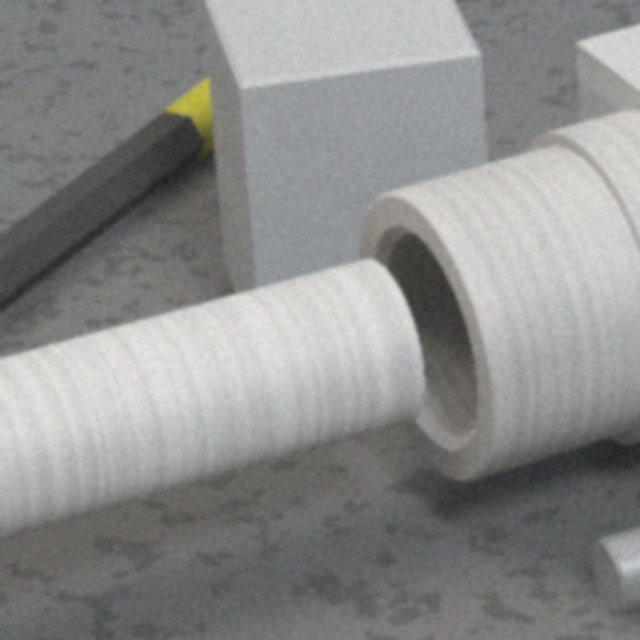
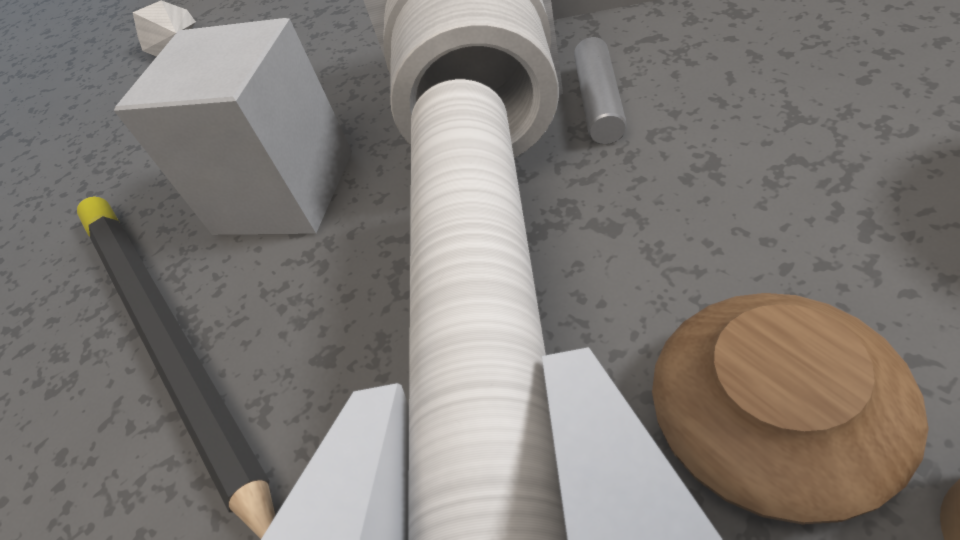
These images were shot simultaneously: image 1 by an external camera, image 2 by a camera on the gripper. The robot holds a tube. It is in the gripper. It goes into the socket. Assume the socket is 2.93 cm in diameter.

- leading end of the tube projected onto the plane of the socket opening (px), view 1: (410, 334)
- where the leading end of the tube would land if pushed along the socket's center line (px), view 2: (458, 113)
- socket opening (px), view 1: (424, 338)

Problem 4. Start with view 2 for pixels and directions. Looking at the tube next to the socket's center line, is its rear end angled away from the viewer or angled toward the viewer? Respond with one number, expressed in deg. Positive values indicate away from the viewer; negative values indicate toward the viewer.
0
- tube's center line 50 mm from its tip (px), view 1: (45, 437)
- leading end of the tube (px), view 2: (459, 121)

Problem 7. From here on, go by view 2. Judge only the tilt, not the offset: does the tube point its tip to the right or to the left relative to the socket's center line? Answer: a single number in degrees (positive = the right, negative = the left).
+1

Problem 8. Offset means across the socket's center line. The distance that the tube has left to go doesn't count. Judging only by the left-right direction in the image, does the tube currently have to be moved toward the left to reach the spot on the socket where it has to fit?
No

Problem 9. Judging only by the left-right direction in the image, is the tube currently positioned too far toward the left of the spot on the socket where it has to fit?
Yes
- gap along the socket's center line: 3.5 mm
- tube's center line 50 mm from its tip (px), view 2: (471, 275)
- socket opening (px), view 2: (475, 103)
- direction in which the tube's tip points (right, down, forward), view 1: [0.83, -0.22, 0.52]

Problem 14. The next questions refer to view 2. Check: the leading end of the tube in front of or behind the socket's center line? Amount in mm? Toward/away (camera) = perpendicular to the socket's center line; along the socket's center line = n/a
behind, 2.2 mm

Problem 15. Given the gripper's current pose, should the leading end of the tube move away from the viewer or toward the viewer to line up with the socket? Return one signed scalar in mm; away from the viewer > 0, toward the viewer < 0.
-2.2
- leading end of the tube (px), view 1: (387, 341)
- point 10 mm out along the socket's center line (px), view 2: (478, 128)
